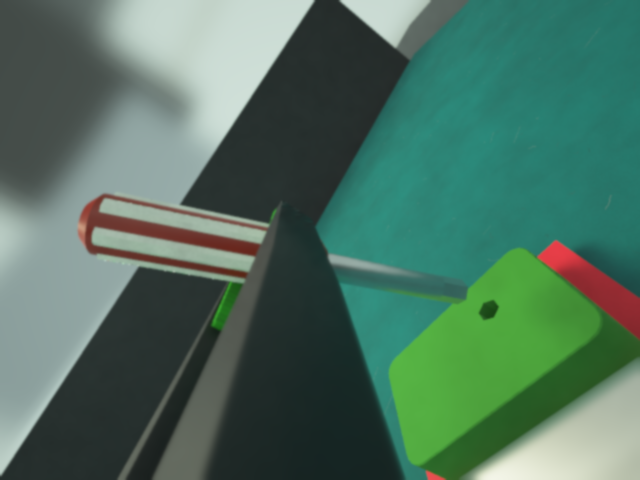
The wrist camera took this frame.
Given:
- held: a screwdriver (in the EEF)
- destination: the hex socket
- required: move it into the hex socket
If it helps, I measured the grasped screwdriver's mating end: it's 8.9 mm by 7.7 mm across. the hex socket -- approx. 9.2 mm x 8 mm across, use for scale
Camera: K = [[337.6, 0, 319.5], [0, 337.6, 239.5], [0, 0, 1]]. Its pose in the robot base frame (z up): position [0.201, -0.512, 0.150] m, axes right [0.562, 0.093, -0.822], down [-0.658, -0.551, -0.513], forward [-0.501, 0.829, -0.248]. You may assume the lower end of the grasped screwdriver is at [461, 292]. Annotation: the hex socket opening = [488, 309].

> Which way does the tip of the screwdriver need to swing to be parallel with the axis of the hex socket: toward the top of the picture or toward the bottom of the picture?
Down

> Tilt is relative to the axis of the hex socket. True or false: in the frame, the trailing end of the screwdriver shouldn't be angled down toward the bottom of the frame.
True

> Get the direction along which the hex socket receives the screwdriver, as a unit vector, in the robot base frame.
[0.00, 0.00, -1.00]

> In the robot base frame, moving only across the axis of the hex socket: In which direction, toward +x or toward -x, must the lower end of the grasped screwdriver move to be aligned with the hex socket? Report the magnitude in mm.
-x, 3 mm

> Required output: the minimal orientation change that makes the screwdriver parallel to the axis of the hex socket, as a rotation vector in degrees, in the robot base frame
[-10, 17, 0]

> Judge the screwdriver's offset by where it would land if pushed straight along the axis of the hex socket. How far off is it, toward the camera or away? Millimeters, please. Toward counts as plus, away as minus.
+7 mm

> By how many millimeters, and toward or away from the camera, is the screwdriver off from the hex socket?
7 mm toward the camera.
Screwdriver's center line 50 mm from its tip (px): [328, 267]
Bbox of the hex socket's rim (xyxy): [479, 299, 498, 320]
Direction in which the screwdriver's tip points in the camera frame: [0.95, 0.20, 0.23]
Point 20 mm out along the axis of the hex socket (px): [451, 285]
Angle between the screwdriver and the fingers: 83°
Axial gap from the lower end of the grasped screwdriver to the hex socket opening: 20 mm
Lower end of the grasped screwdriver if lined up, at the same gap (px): [451, 285]
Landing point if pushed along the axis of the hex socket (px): [500, 318]
